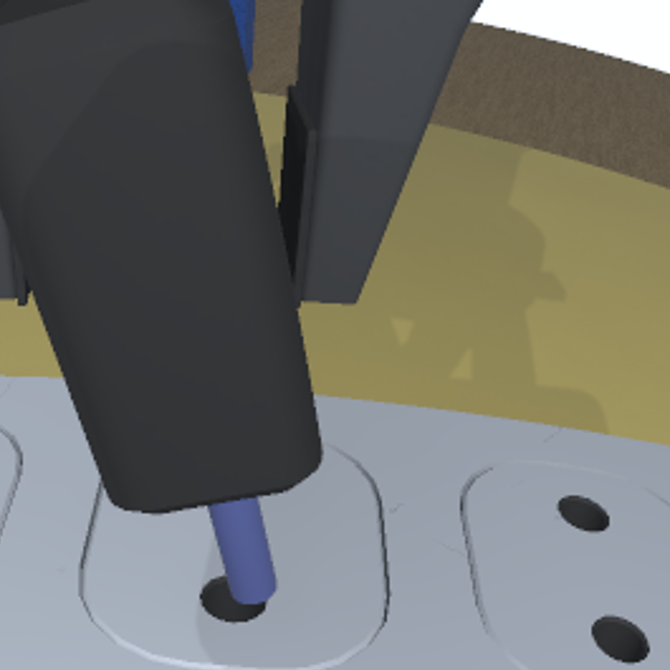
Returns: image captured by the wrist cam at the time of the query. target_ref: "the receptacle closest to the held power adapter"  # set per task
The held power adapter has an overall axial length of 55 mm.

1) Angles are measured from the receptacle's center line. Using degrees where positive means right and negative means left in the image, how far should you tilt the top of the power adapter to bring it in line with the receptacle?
14.4°

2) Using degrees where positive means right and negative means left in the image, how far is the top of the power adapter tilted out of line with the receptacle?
-14.4°

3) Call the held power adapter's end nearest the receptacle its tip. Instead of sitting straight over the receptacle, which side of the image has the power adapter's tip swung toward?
Right

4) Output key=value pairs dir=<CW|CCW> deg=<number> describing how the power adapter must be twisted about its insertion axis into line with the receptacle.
dir=CW deg=5.6

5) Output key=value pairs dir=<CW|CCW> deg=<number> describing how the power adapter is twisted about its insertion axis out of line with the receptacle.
dir=CCW deg=5.6

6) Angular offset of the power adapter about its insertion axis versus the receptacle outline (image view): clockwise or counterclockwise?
counterclockwise

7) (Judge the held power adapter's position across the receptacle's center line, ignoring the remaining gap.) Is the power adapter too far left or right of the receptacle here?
right
